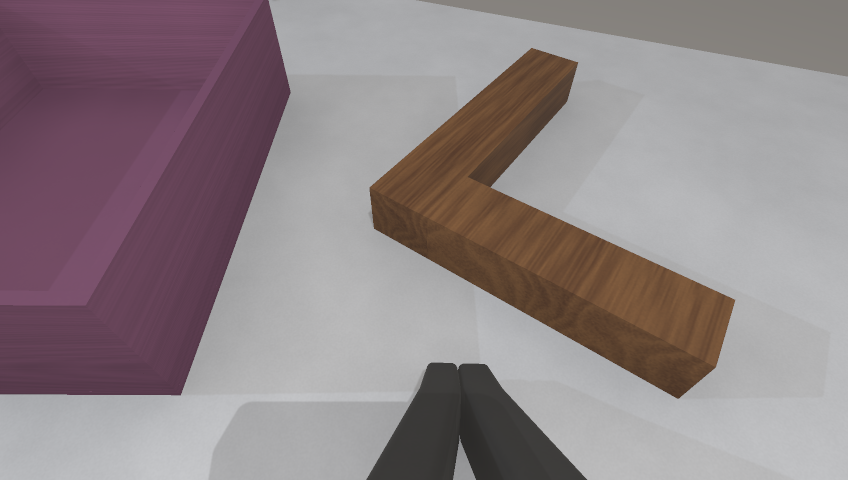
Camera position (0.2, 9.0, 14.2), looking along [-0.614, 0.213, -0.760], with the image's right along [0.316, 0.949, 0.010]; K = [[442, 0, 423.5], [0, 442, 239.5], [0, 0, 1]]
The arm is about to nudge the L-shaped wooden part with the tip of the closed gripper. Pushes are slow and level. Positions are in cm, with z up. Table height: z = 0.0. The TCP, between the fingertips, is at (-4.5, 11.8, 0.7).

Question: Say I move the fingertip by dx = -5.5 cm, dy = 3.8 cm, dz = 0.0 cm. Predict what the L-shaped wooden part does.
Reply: It slides along with almost no turn.

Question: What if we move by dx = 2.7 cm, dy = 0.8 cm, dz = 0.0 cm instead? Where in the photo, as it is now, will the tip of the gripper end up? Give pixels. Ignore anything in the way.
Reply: (520, 472)
